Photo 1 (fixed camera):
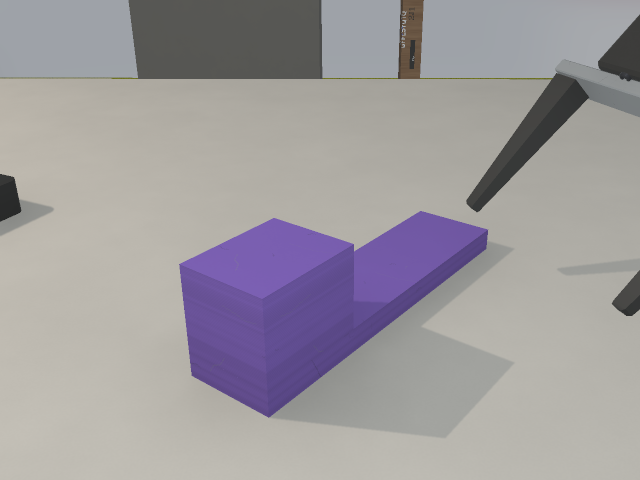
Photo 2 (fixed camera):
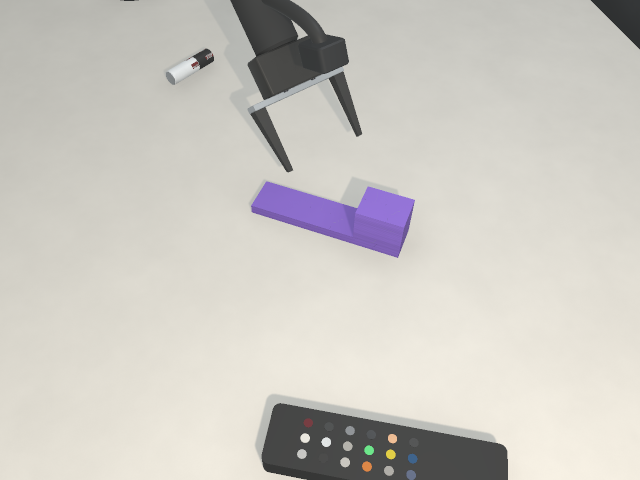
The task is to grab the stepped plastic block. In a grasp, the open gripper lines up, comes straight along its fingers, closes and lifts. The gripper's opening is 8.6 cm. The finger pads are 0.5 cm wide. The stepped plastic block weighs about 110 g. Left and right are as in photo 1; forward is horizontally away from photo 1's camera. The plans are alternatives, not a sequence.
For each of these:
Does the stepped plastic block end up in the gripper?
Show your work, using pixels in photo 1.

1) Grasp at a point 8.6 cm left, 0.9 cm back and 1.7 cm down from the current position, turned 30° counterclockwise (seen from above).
Open fingertips: (228, 272) and (402, 346)
Their height above the table: 1.4 cm
Way in: clear.
The fingers overlap it by 0.6 cm from their tips.
Width at the pads: 3.6 cm
Once gripped, the pads press on it head-on.
Weight: about 110 g
Center of mass: (319, 295)
The pads can hold that.
Answer: Yes.

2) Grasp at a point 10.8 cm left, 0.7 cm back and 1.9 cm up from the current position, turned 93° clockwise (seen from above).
Open fingertips: (122, 235) and (357, 202)
Their height above the table: 5.0 cm
Way in: clear.
Between the pads: nothing. They close 0.4 cm to the side of it.
Answer: No.

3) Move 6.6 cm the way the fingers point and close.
Open fingertips: (373, 323) and (478, 452)
Their height above the table: -1.5 cm
Way in: a finger hits the stepped plastic block at (433, 261).
Answer: No.
